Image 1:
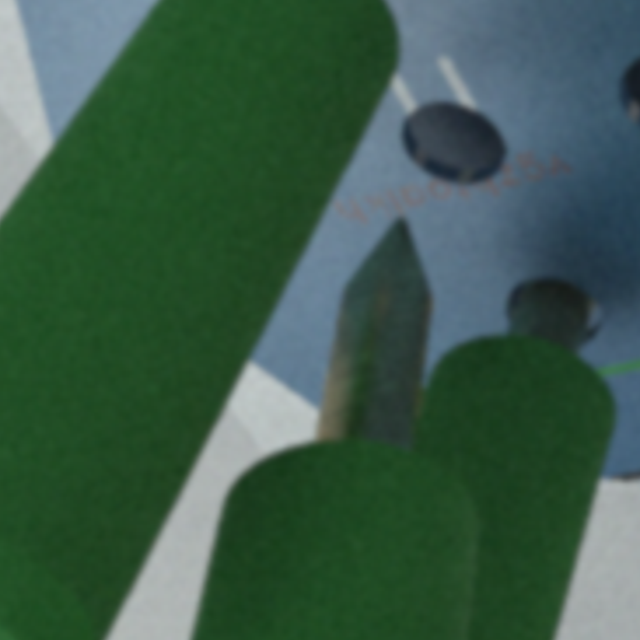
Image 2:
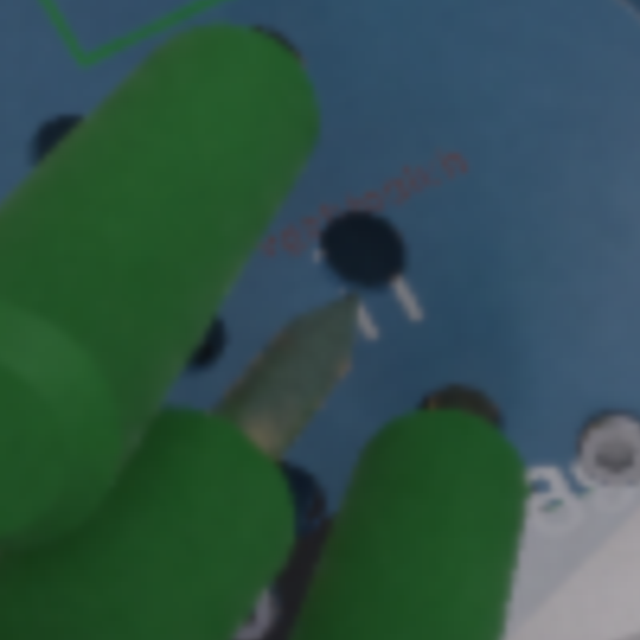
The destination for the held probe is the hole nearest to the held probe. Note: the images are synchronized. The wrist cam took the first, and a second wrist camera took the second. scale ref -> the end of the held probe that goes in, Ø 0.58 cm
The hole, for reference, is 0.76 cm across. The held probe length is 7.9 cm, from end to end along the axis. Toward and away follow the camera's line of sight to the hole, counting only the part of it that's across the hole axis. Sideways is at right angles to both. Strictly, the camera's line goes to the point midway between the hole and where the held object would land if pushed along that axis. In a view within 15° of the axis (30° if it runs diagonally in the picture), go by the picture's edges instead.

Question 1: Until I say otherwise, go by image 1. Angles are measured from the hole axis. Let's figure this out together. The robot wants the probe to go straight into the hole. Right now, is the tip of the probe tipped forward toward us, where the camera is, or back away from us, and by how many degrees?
Back away from us, 6 degrees.

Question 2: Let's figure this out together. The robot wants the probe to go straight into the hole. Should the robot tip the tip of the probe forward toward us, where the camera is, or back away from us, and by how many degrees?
Forward toward us, 6 degrees.

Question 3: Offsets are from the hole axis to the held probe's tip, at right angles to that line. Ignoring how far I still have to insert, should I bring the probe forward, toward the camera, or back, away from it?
I should bring it forward.

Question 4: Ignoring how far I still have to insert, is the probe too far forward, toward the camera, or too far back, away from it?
It's too far back.

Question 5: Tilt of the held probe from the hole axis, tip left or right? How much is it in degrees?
Left, 9°
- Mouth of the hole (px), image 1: x=453, y=143
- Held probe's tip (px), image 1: x=401, y=221
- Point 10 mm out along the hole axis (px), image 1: x=416, y=228
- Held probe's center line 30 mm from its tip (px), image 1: x=349, y=536
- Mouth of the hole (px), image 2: x=361, y=254
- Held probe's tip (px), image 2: x=355, y=297
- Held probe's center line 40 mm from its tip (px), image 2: x=106, y=607
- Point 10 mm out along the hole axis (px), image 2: x=337, y=305
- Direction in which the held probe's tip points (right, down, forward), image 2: [0.22, -0.33, 0.92]
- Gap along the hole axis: 9.1 mm
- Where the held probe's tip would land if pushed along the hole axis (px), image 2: x=376, y=250
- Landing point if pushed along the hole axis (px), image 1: x=436, y=144

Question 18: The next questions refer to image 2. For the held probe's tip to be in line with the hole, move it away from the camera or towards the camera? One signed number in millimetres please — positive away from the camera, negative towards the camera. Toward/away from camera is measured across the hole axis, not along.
0.8

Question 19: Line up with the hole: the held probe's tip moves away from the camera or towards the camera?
Away

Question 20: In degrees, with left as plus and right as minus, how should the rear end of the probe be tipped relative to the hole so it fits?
-8°

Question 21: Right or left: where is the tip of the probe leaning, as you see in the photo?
right
